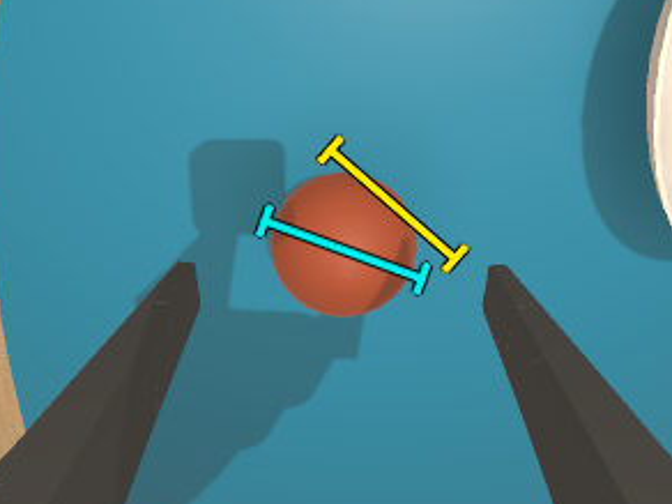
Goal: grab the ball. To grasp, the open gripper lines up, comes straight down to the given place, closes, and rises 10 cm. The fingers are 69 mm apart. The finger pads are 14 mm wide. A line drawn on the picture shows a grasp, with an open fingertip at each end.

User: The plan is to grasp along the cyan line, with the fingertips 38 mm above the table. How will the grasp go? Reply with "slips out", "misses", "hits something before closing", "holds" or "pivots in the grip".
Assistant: holds
